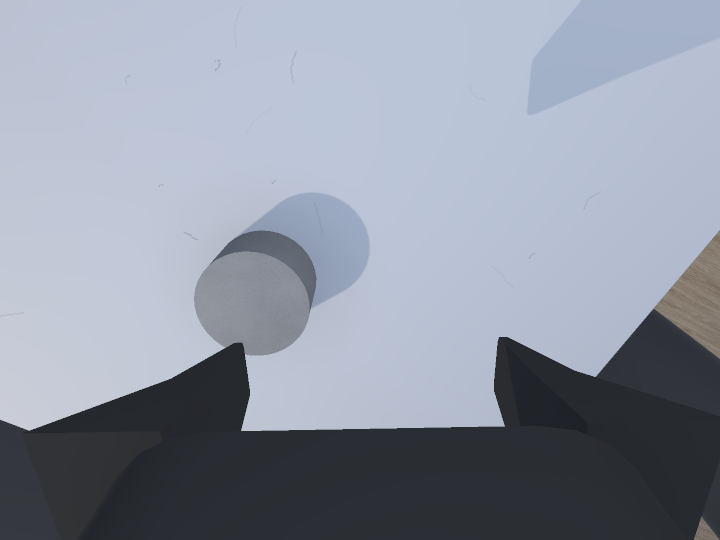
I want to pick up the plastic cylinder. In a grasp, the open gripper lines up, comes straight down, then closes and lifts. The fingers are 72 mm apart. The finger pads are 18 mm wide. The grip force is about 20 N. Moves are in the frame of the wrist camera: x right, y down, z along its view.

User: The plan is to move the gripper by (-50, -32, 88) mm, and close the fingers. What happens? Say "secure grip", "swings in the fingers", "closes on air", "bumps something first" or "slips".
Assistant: secure grip

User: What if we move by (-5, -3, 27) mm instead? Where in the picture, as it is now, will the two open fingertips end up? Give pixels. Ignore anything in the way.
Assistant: (250, 342) and (457, 337)

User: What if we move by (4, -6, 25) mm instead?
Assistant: (276, 334) and (486, 329)

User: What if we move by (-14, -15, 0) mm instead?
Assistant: (198, 316) and (446, 310)

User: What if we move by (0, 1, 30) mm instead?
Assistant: (267, 352) and (470, 348)
